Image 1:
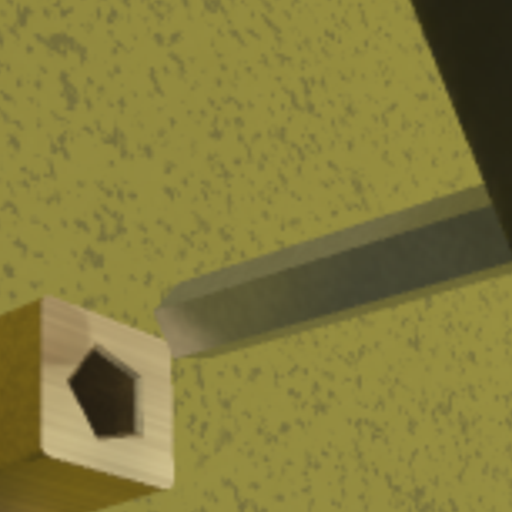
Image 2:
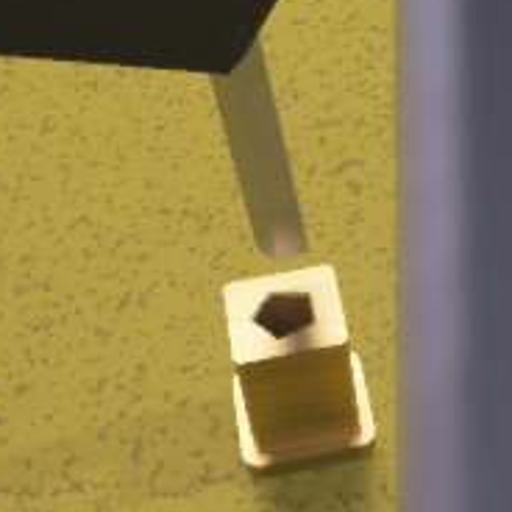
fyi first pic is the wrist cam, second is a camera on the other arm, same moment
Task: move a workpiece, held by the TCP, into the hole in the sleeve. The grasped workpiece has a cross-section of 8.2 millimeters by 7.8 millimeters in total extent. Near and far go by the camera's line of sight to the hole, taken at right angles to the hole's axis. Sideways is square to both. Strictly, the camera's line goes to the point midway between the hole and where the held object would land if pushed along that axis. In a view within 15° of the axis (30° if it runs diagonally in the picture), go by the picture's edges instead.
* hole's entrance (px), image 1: (109, 394)
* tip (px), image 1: (184, 324)
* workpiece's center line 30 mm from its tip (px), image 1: (414, 255)
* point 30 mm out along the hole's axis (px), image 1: (338, 312)
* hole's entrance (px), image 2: (284, 312)
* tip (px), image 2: (285, 244)
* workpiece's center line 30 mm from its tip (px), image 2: (249, 104)
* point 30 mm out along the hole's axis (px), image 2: (256, 166)
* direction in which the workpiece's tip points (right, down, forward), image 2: [0.12, 0.67, 0.73]
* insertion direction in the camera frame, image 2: [0.09, 0.74, 0.67]
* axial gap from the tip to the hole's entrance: 8.7 mm
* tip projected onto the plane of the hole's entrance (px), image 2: (292, 283)
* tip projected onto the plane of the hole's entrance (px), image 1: (124, 348)
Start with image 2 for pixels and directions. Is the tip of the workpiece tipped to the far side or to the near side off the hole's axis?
far side
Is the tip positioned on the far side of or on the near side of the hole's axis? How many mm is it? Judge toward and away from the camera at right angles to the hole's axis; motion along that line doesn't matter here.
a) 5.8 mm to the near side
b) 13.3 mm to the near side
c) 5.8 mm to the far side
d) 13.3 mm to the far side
c
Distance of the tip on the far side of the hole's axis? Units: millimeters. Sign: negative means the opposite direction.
+5.8
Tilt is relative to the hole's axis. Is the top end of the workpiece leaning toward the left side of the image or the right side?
Left side
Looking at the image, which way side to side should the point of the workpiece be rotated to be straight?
Left
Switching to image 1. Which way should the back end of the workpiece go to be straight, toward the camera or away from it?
Away from the camera, by 5°.
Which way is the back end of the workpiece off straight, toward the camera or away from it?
Toward the camera, by 5°.
